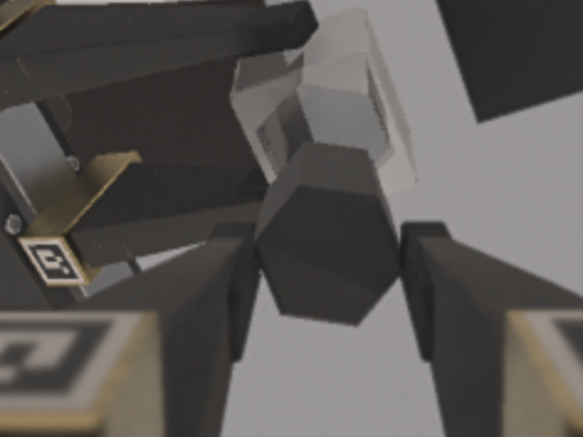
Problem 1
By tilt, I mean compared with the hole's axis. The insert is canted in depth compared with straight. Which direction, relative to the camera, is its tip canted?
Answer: Away from the camera

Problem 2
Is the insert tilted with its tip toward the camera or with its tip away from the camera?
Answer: It's tilted 20° with its tip away from the camera.

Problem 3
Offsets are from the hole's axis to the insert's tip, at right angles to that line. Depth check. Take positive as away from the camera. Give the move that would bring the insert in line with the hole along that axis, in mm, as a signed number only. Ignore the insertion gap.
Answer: -2.5

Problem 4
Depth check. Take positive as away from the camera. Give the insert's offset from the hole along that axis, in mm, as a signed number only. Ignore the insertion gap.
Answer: +2.5
